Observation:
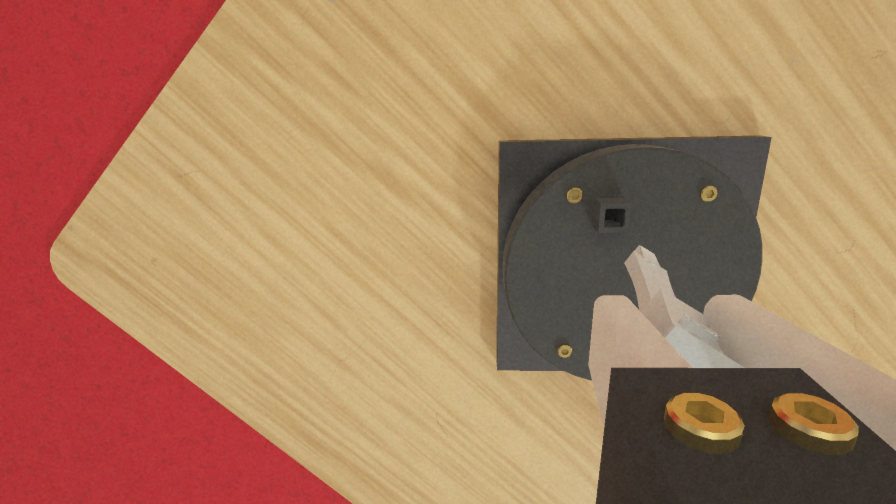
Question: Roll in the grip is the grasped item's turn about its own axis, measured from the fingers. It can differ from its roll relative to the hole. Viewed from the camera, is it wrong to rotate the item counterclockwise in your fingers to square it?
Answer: No
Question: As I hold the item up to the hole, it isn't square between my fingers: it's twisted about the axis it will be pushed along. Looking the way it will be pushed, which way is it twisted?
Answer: Clockwise
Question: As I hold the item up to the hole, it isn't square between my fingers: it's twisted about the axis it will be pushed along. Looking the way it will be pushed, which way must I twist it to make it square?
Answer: Counterclockwise
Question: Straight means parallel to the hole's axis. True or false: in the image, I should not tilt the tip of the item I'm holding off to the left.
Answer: False
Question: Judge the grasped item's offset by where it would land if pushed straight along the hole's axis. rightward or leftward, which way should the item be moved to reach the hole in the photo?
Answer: leftward
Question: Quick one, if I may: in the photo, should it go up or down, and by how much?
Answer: Up, 8.5 mm
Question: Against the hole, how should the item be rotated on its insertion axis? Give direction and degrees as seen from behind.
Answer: Anticlockwise 30°
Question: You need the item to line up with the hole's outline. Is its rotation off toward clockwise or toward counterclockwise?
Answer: It's off toward clockwise.
